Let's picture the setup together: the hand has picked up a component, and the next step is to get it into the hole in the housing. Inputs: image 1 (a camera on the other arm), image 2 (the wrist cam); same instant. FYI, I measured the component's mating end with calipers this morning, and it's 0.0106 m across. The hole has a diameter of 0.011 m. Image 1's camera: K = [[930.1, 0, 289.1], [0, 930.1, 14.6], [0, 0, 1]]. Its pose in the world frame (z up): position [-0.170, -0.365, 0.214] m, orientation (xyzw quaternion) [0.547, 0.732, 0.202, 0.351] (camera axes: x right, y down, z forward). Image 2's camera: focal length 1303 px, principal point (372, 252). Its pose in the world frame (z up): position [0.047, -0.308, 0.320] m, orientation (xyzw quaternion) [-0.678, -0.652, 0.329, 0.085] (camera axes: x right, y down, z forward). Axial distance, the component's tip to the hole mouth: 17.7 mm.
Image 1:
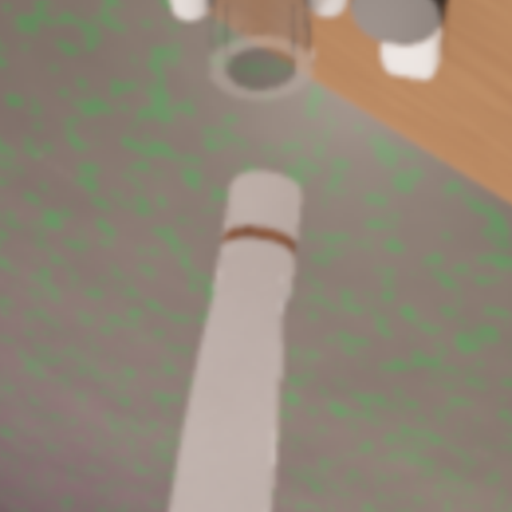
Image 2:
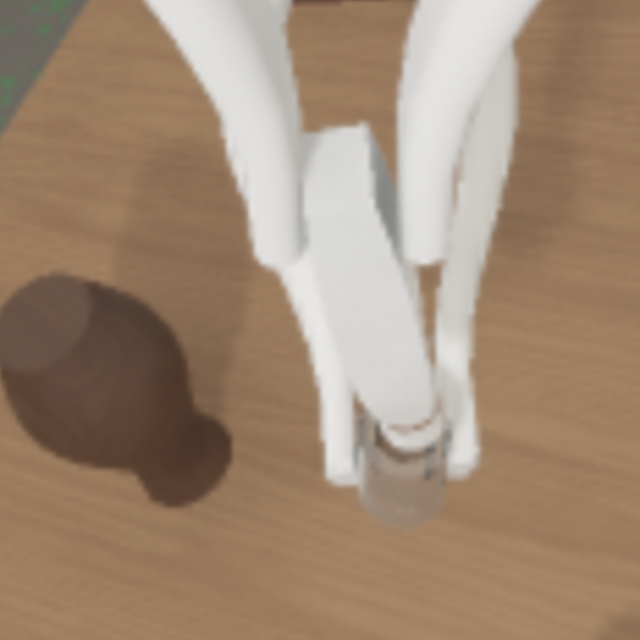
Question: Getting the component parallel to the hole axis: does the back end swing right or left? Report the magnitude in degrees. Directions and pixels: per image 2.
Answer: right, 8°
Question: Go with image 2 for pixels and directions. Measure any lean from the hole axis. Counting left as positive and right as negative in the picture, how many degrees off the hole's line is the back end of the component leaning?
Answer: 8°
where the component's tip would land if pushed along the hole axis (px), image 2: (410, 465)
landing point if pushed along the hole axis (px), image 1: (263, 92)
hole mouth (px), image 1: (261, 69)
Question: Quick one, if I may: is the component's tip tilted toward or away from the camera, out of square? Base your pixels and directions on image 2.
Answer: Away
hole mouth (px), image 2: (404, 433)
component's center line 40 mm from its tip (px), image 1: (227, 478)
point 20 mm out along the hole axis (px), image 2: (407, 380)
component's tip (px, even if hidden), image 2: (413, 420)
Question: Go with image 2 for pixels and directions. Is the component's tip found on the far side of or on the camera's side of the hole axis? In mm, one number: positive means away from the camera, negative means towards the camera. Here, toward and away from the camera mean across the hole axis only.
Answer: -6.0
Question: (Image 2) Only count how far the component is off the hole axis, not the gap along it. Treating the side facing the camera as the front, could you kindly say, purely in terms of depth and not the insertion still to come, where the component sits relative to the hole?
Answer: In front of it
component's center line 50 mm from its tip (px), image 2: (369, 280)
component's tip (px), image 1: (266, 187)
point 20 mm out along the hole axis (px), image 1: (263, 179)
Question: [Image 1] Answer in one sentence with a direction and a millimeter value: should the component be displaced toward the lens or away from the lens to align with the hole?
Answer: It should be displaced 6.1 mm toward the lens.
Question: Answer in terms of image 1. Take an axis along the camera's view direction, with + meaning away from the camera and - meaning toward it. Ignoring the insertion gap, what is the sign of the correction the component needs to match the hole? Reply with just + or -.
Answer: -
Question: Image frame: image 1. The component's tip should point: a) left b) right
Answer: a
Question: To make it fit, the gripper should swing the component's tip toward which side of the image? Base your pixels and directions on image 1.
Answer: Left
